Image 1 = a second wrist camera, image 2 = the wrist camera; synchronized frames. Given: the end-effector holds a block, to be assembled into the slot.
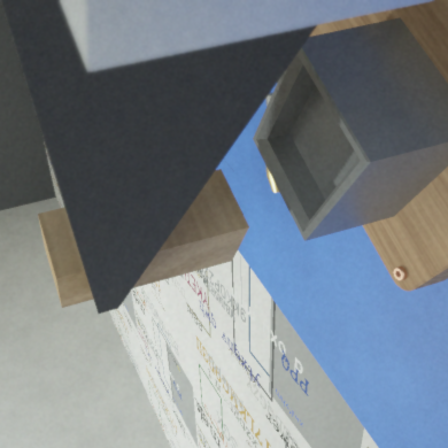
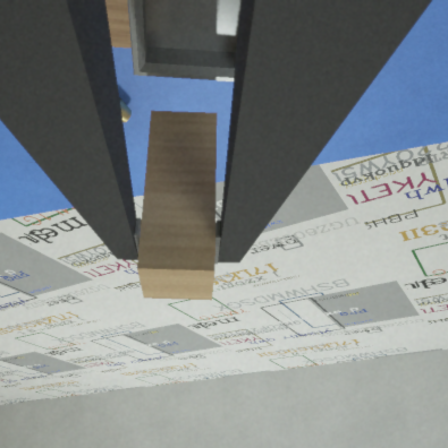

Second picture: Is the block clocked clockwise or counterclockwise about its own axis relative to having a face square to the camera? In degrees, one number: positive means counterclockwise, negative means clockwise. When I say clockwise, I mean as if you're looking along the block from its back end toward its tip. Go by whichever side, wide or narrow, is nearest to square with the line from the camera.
+2

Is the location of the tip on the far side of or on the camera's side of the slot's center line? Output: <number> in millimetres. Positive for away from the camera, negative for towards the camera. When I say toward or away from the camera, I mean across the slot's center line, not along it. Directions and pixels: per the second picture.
+29.8
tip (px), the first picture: [226, 216]
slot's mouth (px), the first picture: [299, 148]
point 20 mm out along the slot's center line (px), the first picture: [226, 166]
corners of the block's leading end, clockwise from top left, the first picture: [221, 168], [249, 227], [232, 261], [207, 207]
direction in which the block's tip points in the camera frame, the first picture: [0.95, -0.26, 0.15]
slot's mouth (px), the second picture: [191, 31]
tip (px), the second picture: [184, 133]
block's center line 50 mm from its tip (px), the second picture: [177, 270]
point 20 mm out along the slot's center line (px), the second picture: [189, 83]
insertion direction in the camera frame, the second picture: [0.02, -0.90, 0.43]
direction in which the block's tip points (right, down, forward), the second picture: [0.02, -0.90, 0.43]
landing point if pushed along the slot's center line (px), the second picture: [185, 106]
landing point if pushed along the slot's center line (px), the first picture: [262, 207]
